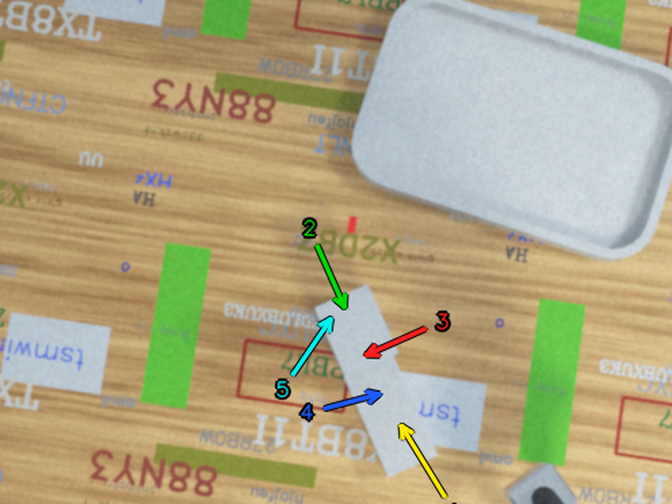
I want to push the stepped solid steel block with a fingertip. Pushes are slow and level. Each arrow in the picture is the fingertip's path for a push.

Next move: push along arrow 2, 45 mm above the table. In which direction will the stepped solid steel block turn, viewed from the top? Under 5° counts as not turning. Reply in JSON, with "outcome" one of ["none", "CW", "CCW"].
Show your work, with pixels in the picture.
The push goes from (317, 246) to (344, 307).
In the picture, it goes mostly down.
The center of mass is at (364, 355).
The push's line passes through the center of mass.
Pushing down, through the center of mass, slides it with almost no turn.
Answer: {"outcome": "none"}
